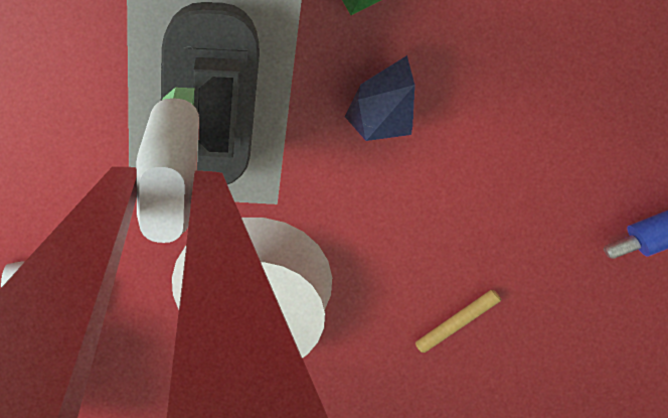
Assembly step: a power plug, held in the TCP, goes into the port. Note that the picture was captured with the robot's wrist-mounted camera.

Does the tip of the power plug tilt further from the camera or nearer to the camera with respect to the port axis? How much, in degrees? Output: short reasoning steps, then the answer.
If it were straight, the power plug would be seen about 21° from end-on
It's seen about 22° from end-on
Its rear end leans 22 - 21 = 1° further from the camera, so its tip points nearer to the camera
Final answer: nearer, 1°
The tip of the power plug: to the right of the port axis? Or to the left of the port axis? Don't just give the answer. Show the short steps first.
Tip at (177, 124), port at (214, 115)
Gap along the axis ≈ 3.9 mm
Pushed straight in, it lands at (179, 118)
Its miss has a component of 34.5 px to the left
Scale that way ≈ 4.2 px/mm
Offset = 34.5 / 4.2 = 8.2 mm
Final answer: left
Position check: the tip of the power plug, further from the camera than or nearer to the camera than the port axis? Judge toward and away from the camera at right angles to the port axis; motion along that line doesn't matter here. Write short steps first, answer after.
Tip at (177, 124), port at (214, 115)
Gap along the axis ≈ 3.9 mm
Pushed straight in, it lands at (179, 118)
Its miss has a component of 7.4 px further from the camera
Scale that way ≈ 3.98 px/mm
Offset = 7.4 / 3.98 = 1.9 mm
Final answer: further
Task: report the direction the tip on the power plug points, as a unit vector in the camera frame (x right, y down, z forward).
[0.06, -0.48, 0.88]
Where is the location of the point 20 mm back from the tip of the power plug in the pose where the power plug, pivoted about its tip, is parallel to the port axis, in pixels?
(170, 159)
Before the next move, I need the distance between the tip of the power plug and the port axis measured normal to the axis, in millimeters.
8.4 mm
